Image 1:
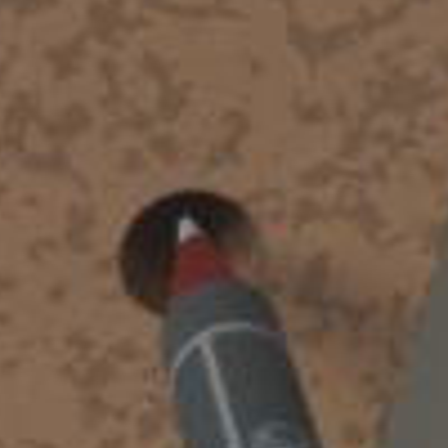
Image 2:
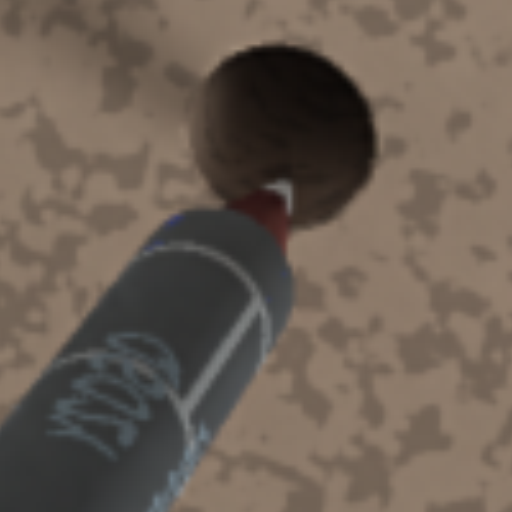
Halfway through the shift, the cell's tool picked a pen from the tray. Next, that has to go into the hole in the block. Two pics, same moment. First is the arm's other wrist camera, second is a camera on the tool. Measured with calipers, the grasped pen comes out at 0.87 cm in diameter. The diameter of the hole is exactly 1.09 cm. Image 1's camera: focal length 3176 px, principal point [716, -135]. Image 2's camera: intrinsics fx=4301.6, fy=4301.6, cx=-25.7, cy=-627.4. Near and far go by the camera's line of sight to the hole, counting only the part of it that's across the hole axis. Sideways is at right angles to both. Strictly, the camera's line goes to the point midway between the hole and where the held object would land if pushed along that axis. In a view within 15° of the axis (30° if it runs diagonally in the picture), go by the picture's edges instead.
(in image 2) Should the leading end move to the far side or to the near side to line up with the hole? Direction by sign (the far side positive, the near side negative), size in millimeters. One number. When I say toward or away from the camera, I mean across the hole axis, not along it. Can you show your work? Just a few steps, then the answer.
Image 2: leading end at [284, 187], hole at [280, 136]
Image 1: leading end at [186, 223], hole at [192, 257]
Let g be the gap along the axis, d the offset away from image 2's camera, and s the offset to the right in image 2
s ≈ 1.7 mm
In image 2 it looks 2.4 mm out along the axis: 0.36 g + 0.93 d - 0.01 s = 2.4
In image 1 it looks -2.7 mm out along the axis: 0.4 g - 0.71 d - 0.58 s = -2.7
Solving: g = 0.2 mm, d = 2.5 mm
Answer: -2.5
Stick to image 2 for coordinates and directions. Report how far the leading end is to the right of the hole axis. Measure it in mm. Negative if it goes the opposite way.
1.7
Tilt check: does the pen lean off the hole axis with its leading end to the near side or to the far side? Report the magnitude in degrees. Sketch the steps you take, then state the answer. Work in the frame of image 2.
If it were straight, the pen would be seen about 22° from end-on
It's seen about 20° from end-on
Its tail end leans 22 - 20 = 2° to the near side, so its leading end points to the far side
Answer: Far side, 2°
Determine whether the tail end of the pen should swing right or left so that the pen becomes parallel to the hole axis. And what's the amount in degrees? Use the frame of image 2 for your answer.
Right, 2°
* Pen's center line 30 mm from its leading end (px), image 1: [241, 407]
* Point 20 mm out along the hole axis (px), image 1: [222, 366]
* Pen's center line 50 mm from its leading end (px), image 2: [74, 483]
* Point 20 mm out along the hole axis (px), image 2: [211, 253]
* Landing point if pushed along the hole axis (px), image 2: [284, 186]
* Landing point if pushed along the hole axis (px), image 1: [186, 222]
